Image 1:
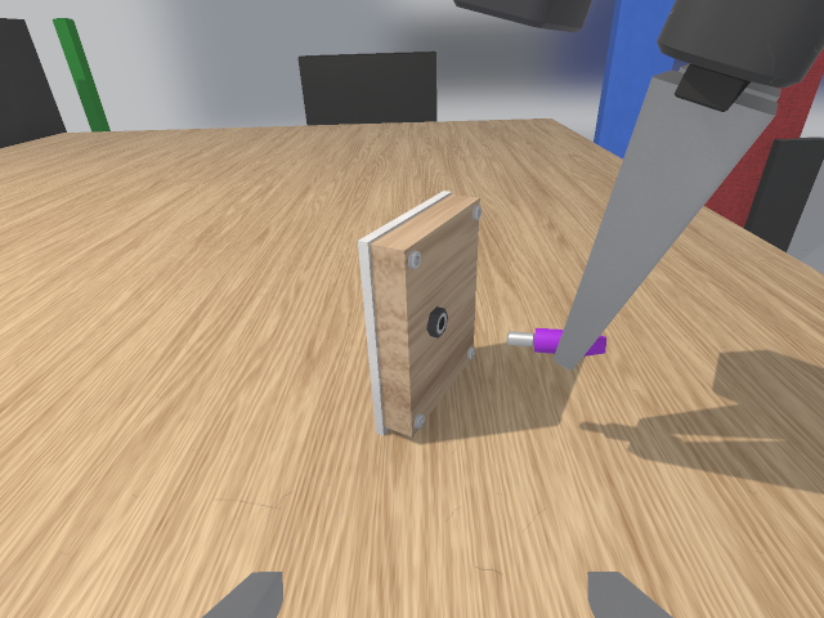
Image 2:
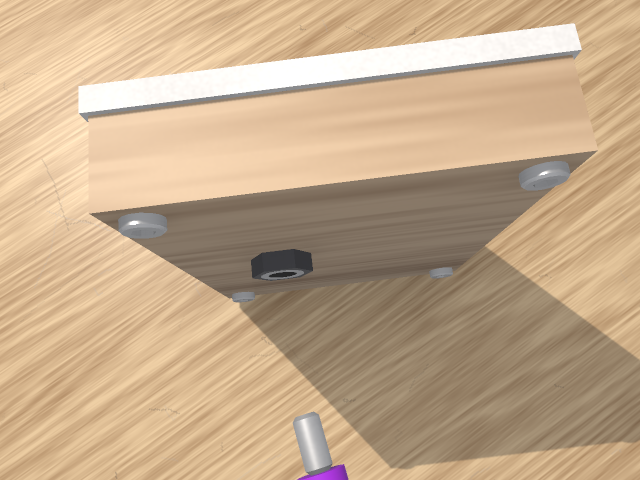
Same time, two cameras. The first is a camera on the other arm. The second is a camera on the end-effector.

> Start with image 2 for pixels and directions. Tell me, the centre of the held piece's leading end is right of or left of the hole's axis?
right
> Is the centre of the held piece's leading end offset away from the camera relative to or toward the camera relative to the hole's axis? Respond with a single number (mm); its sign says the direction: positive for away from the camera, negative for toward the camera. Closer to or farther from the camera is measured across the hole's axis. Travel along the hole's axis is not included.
-0.3
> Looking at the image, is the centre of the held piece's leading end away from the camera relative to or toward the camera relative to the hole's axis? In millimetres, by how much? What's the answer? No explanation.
toward, 0.3 mm
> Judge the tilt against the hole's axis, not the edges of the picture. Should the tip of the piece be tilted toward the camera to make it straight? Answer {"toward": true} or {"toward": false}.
{"toward": true}
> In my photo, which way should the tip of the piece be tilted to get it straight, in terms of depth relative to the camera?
Toward the camera
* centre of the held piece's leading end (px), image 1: [507, 338]
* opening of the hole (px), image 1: [441, 323]
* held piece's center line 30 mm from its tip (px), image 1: [586, 343]
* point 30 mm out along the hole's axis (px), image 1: [509, 340]
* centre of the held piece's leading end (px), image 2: [304, 414]
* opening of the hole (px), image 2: [282, 274]
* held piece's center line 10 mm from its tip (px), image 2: [318, 466]
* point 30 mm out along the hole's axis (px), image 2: [297, 421]
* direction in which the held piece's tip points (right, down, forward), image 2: [-0.29, -0.90, 0.34]
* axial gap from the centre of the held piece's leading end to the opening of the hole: 28.8 mm
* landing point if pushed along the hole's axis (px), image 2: [290, 273]
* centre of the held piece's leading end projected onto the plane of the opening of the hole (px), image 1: [443, 321]
